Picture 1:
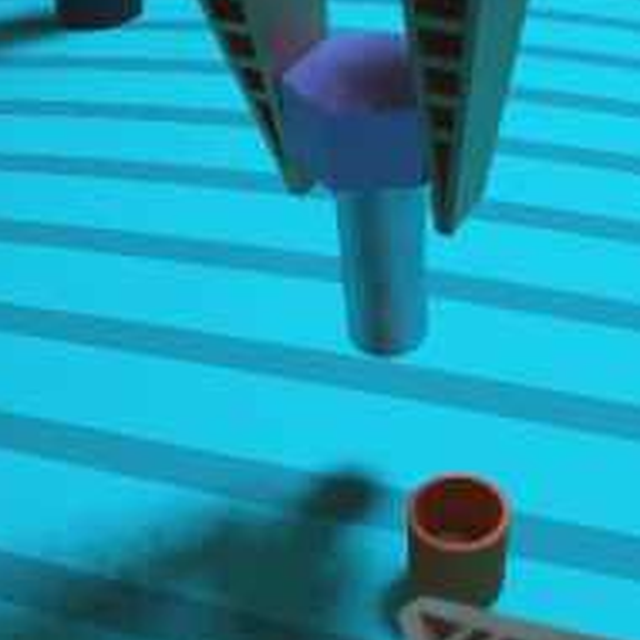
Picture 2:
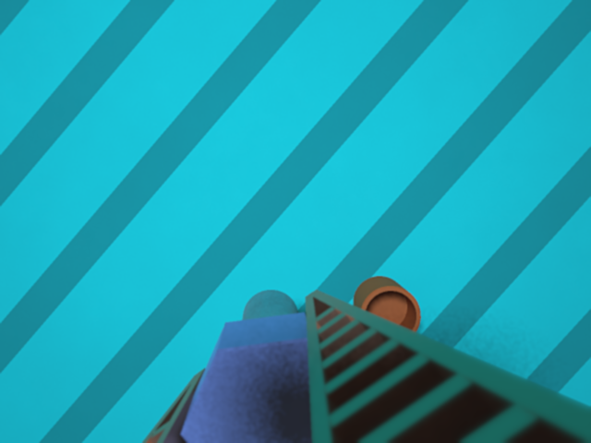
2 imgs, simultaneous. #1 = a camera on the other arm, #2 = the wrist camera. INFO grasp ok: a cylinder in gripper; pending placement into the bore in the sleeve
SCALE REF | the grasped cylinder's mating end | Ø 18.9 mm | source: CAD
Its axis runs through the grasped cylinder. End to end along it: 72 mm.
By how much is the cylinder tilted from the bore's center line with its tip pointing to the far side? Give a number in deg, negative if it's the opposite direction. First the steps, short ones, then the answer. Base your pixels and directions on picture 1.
If it were straight, the cylinder would be seen about 50° from end-on
It's seen about 45° from end-on
Its back end leans 50 - 45 = 5° to the near side, so its tip points to the far side
Answer: 5
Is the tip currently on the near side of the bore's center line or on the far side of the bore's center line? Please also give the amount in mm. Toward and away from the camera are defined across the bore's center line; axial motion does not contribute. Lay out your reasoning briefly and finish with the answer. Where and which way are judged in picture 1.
Picture 1: tip at [387, 335], bore at [458, 509]
Picture 2: tip at [270, 315], bore at [390, 316]
Let g be the gap along the axis, d the offset away from picture 1's camera, and s the offset to the right in picture 1
s ≈ -15.8 mm
In picture 1 it looks 40.6 mm out along the axis: 0.65 g + 0.76 d + 0.04 s = 40.6
In picture 2 it looks -24.7 mm out along the axis: 0.3 g - 0.86 d - 0.41 s = -24.7
Solving: g = 14.9 mm, d = 41.5 mm
Answer: 41.5 mm to the far side
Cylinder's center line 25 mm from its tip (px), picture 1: [383, 254]
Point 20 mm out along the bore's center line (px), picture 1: [461, 446]
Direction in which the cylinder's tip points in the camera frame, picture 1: [0.08, 0.61, 0.79]
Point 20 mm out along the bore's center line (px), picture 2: [402, 330]
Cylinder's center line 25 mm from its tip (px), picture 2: [271, 339]
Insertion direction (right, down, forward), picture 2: [0.01, -0.04, 1.00]
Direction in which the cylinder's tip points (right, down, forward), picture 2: [-0.06, -0.08, 0.99]
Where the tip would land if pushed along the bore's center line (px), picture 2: [273, 305]
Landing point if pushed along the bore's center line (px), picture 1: [389, 383]
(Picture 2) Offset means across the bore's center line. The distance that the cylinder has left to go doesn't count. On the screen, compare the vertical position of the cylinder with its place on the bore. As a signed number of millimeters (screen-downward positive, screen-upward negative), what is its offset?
-3.9 mm
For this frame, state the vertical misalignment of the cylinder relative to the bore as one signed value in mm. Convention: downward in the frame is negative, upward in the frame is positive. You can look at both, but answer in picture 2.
+3.9 mm
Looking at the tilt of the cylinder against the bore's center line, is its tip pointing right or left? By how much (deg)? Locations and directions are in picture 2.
4 deg left
